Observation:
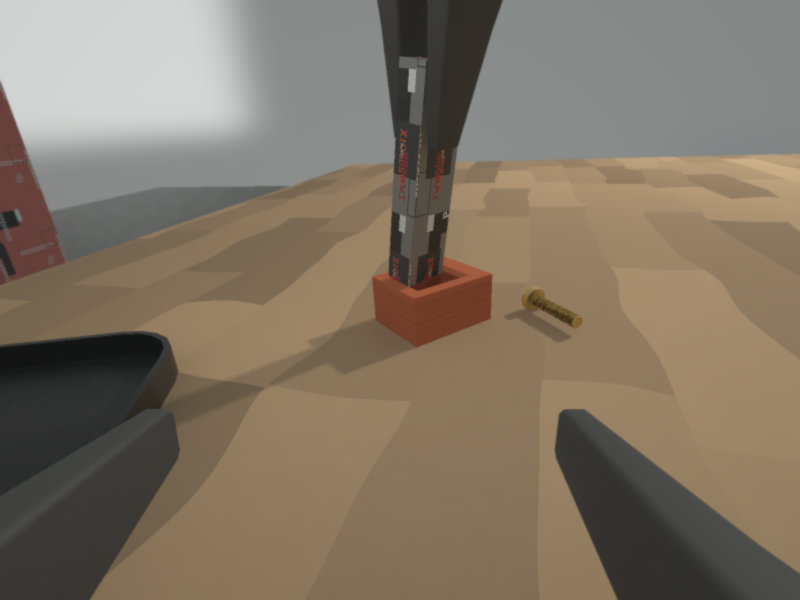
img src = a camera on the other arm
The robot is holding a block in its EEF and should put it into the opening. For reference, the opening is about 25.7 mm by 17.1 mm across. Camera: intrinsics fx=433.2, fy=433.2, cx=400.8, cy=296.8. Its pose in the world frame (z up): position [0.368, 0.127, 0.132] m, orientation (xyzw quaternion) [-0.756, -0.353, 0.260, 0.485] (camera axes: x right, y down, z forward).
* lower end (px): [415, 274]
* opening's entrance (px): [430, 276]
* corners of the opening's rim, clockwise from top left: [396, 278], [440, 266], [463, 275], [418, 288]
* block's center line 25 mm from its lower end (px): [419, 223]
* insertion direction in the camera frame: [0.05, 0.92, 0.39]
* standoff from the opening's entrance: 0.0015 m
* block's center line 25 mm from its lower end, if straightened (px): [413, 221]
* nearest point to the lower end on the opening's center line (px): [429, 273]
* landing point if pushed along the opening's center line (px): [415, 277]
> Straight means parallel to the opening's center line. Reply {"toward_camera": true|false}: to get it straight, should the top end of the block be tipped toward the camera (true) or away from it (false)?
{"toward_camera": false}
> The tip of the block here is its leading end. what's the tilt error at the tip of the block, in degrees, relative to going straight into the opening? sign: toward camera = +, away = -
-8°
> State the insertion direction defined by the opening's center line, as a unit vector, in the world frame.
[0.00, 0.00, -1.00]
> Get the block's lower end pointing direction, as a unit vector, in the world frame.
[-0.18, 0.00, -0.98]
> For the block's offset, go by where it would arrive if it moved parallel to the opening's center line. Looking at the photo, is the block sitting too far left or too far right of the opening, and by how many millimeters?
Too far left, 6.7 mm
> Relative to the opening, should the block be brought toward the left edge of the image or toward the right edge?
It should be brought toward the right edge.
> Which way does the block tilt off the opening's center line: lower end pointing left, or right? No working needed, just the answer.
left
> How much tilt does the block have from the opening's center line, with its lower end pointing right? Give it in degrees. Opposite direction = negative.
-7
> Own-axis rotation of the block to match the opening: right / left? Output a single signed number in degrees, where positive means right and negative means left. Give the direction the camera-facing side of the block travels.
-9
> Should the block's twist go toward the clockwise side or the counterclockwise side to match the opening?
clockwise
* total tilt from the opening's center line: 10°
